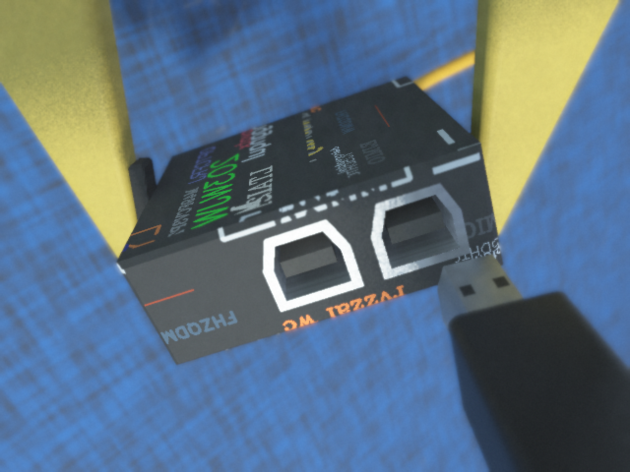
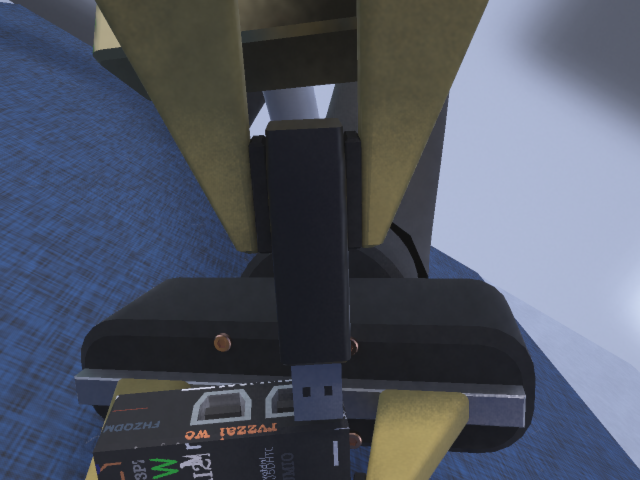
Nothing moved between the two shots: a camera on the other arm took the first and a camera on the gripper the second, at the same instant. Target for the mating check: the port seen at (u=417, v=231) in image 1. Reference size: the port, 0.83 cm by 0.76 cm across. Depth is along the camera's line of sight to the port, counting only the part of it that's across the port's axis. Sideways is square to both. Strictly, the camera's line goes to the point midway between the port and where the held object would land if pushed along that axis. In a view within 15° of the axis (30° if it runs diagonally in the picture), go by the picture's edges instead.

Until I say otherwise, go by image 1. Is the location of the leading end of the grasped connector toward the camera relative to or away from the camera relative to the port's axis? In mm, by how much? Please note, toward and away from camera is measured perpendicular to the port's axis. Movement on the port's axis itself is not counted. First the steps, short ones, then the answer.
Image 1: tip at (470, 285), port at (417, 231)
Image 2: tip at (318, 407), port at (294, 399)
Let g be the gap along the axis, d the offset away from image 1's camera, and s the offset to the right in image 1
s ≈ 2.3 mm
In image 1 it looks 8.3 mm out along the axis: 0.5 g + 0.87 d - 0.03 s = 8.3
In image 2 it looks -1.7 mm out along the axis: 0.83 g - 0.55 d + 0.13 s = -1.7
Solving: g = 2.9 mm, d = 8.0 mm
Answer: Away, 8.0 mm
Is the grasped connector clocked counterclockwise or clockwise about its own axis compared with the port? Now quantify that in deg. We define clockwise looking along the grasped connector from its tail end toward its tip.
Clockwise, 4°
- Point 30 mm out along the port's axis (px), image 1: (522, 433)
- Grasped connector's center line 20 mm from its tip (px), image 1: (546, 414)
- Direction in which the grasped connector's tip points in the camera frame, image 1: [-0.06, -0.46, 0.88]
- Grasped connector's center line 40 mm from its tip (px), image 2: (306, 177)
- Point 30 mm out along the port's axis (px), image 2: (283, 246)
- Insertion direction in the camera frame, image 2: [0.04, 0.95, 0.32]
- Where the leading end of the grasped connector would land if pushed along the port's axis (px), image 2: (319, 422)
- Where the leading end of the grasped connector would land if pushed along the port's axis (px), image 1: (463, 272)
